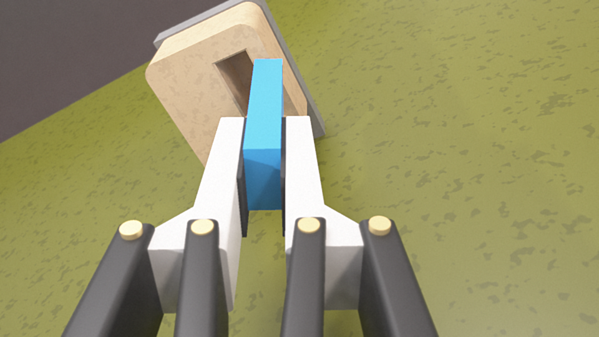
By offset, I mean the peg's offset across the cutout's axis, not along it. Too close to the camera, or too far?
Too close.

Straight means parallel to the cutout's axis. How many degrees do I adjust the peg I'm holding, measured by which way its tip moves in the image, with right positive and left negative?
2°

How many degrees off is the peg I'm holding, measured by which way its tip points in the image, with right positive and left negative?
-2°

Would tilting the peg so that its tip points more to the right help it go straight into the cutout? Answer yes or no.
yes

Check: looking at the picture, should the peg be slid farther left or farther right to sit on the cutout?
Farther left

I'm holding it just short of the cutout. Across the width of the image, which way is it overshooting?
To the right.

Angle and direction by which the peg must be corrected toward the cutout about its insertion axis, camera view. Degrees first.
24° counterclockwise
